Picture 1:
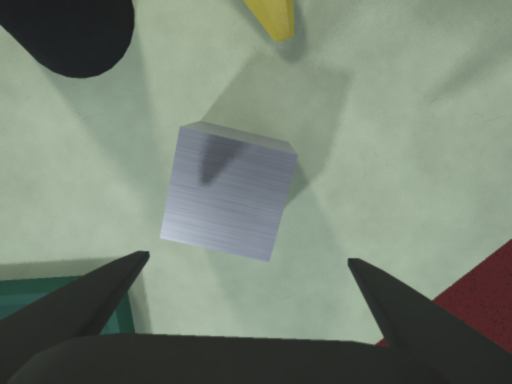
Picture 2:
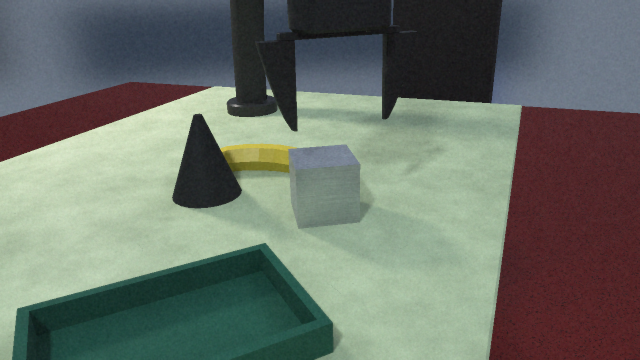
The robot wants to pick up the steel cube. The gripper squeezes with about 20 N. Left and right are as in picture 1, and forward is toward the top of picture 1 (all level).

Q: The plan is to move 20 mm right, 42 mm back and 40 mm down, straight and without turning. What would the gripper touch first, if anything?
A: Nothing

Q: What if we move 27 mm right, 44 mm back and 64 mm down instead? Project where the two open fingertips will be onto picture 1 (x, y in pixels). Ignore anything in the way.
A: (227, 275) and (360, 280)

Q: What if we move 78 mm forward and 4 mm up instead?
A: (130, 59) and (364, 67)
